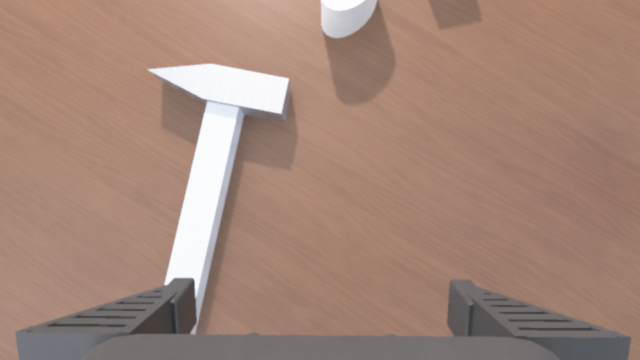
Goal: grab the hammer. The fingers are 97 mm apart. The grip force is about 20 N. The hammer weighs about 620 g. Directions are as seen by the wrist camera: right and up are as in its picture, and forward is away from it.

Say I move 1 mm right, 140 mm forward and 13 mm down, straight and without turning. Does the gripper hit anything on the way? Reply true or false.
false

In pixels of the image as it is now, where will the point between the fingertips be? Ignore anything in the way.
(322, 259)

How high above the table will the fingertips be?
28 mm

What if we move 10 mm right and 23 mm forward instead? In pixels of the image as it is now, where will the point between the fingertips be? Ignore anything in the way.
(343, 285)

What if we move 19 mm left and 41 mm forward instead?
(282, 274)
